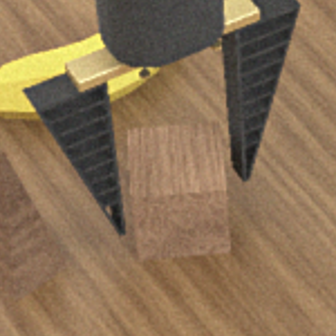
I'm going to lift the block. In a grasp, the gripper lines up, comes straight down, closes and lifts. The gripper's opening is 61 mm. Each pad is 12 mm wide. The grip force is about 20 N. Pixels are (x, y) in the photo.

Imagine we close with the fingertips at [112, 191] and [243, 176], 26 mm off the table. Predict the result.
It's held firmly, and lifts cleanly.
